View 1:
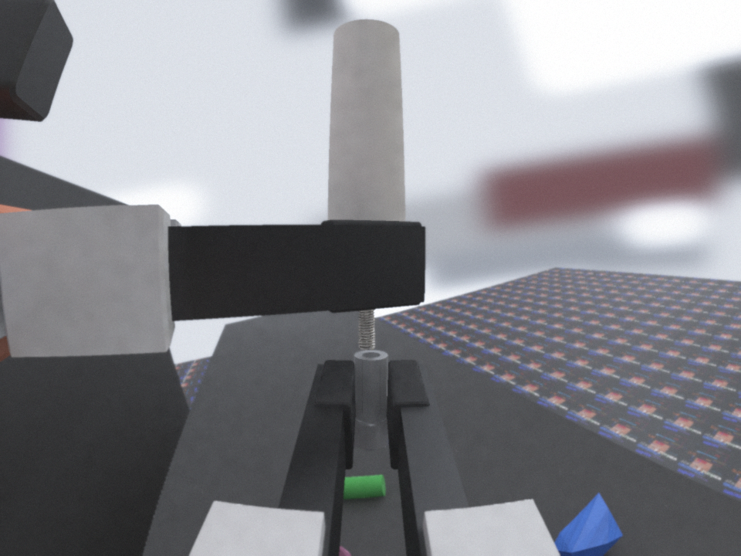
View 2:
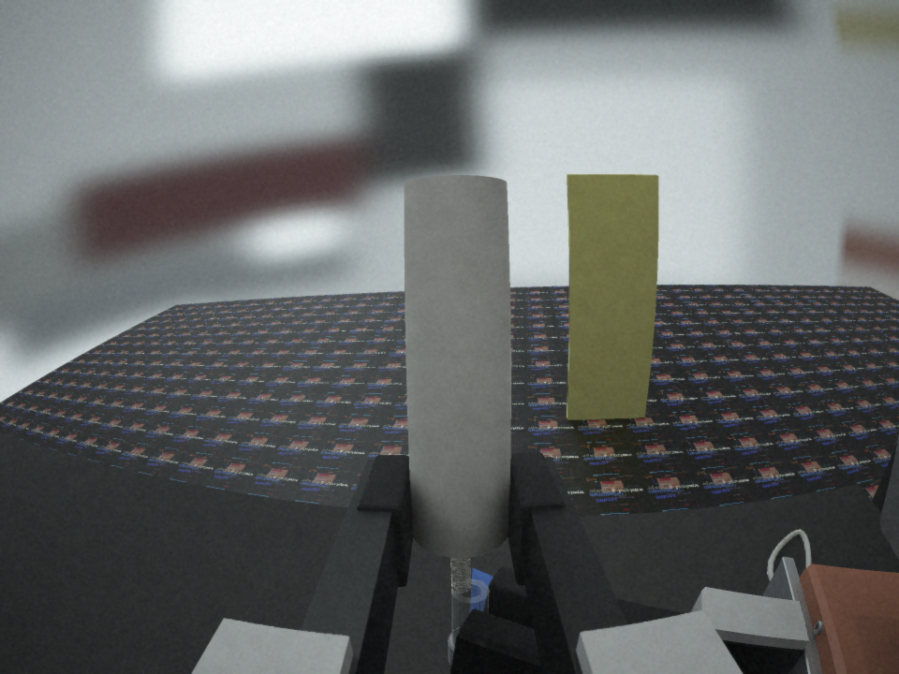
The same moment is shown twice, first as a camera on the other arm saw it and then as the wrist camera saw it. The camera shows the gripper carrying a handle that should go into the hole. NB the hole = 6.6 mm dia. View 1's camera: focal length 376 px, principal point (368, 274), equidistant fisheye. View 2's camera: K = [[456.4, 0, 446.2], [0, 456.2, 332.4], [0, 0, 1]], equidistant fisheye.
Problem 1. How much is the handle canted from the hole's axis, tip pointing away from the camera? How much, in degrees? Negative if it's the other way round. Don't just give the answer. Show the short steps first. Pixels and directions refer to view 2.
If it were straight, the handle would be seen about 48° from end-on
It's seen about 48° from end-on
Its back end leans 48 - 48 = 0°
=> 0
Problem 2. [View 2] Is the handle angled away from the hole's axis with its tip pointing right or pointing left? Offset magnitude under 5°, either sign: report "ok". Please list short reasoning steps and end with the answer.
Tip at (460, 587)
50 mm back along its center line: (459, 444)
If it were straight, that would be at (460, 444)
The difference has a component of 0.3 px left
At about 3.8 px/mm, that's 0.3 / 3.8 = 0.1 mm
Its back end leans asin(0.1 / 50) = 0° that way
=> ok
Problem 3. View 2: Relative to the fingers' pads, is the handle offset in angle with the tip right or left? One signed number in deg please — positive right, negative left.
0
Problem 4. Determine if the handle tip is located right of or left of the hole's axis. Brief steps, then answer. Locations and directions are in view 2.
Tip at (460, 587), hole at (470, 590)
Gap along the axis ≈ 1.9 mm
Pushed straight in, it lands at (460, 591)
Its miss has a component of 9.3 px left
Scale that way ≈ 3.21 px/mm
Offset = 9.3 / 3.21 = 2.9 mm
=> Left
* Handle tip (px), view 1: (366, 347)
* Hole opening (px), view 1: (371, 354)
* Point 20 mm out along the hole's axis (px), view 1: (371, 299)
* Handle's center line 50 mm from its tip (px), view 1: (366, 206)
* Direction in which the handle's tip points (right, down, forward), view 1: [0.00, 1.00, 0.09]
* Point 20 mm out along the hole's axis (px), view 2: (470, 541)
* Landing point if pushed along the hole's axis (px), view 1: (366, 352)
